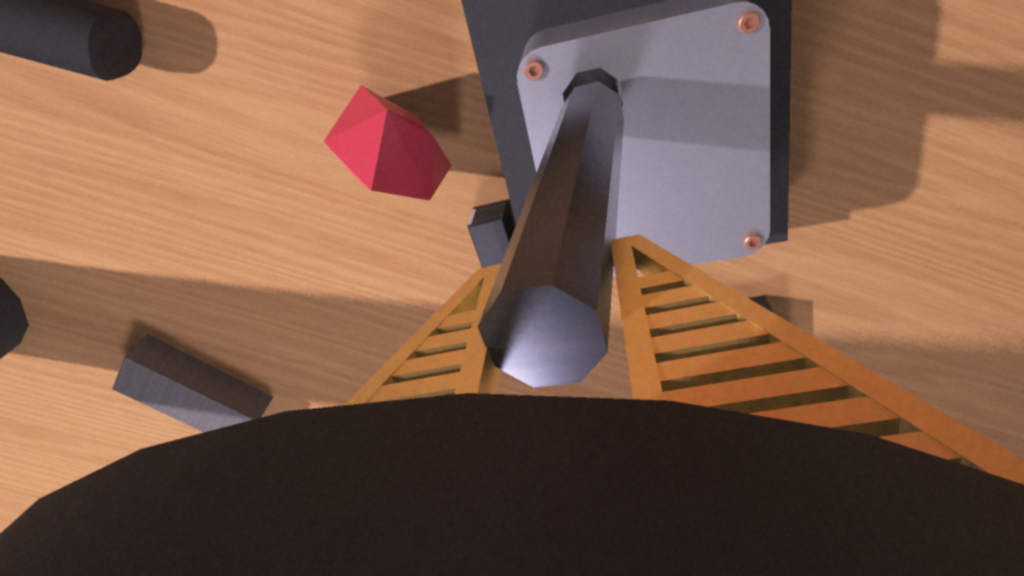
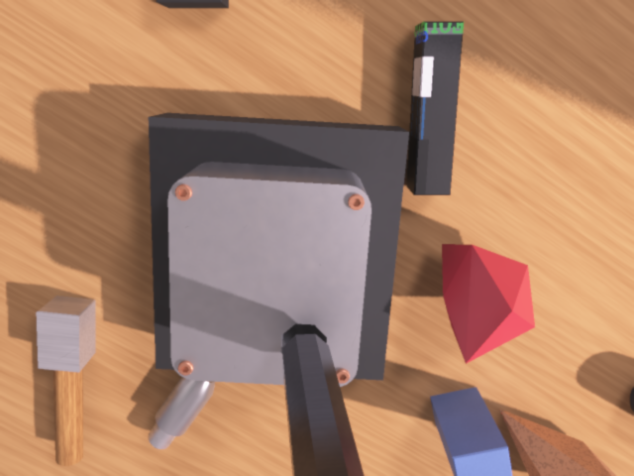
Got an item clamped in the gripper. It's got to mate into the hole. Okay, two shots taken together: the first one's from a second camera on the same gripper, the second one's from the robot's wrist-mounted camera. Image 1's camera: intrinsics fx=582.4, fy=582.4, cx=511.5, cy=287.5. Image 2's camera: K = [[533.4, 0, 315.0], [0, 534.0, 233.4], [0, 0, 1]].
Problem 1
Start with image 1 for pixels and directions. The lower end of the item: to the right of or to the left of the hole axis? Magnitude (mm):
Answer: 0.4 mm left
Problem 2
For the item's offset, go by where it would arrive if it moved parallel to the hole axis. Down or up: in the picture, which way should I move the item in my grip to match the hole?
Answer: up
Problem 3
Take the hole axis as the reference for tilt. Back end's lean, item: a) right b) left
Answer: b
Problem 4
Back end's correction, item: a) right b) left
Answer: a
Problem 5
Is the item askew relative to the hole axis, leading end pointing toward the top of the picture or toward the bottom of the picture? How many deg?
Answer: 2° up
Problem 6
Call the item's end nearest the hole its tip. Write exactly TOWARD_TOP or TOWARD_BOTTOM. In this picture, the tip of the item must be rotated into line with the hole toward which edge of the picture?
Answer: TOWARD_BOTTOM
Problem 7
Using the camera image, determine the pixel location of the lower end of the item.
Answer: [592, 113]
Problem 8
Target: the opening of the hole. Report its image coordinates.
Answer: [592, 99]
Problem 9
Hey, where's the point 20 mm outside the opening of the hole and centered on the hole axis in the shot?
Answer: [595, 118]
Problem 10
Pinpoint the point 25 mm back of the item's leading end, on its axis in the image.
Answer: [585, 144]
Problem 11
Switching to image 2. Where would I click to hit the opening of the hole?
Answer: [303, 344]
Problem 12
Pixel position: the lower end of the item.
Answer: [305, 355]
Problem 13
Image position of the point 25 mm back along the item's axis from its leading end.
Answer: [312, 396]
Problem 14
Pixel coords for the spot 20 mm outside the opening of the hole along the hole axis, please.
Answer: [302, 373]
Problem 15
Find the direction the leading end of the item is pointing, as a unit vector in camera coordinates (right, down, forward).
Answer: [-0.11, -0.28, 0.95]
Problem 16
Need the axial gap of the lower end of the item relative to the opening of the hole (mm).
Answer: 10.1
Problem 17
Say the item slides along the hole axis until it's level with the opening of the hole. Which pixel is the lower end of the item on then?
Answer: [306, 341]
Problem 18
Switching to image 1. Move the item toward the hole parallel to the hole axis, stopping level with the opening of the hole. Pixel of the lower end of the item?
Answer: [590, 104]
